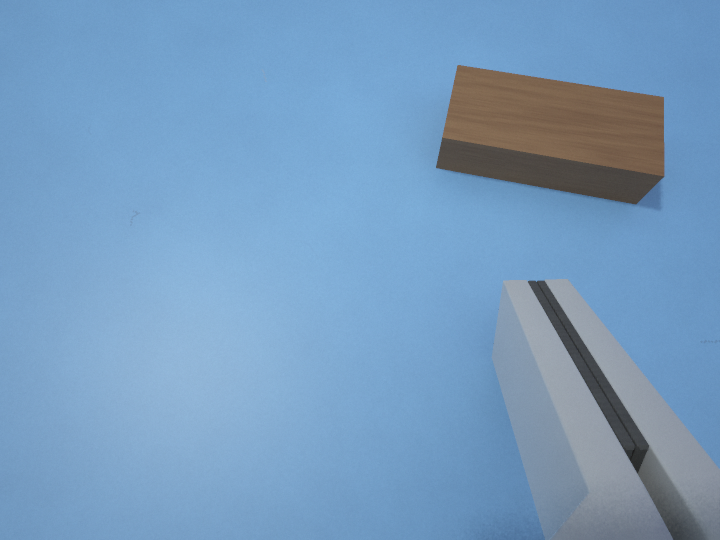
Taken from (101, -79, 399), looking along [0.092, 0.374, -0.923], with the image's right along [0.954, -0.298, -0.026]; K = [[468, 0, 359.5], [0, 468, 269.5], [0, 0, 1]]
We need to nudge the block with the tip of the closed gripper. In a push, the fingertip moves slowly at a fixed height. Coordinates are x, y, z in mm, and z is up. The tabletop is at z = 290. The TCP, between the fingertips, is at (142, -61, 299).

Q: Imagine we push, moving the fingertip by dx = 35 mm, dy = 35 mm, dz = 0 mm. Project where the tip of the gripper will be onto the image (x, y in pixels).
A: (595, 153)

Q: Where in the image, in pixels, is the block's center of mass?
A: (545, 133)

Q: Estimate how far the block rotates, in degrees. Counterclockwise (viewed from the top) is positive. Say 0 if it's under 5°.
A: 20
